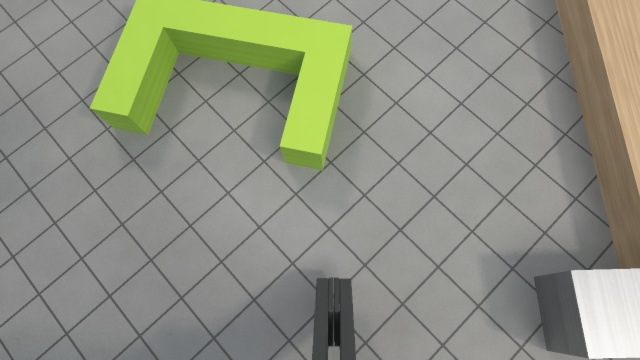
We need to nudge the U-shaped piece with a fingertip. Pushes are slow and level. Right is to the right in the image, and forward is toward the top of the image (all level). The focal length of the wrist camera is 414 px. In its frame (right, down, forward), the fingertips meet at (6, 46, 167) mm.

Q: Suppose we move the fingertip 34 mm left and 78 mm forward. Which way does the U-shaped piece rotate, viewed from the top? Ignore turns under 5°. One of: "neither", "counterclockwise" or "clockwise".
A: neither

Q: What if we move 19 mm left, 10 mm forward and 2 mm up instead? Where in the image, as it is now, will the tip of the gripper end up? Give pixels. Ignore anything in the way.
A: (286, 269)

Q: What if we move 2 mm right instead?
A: (337, 294)
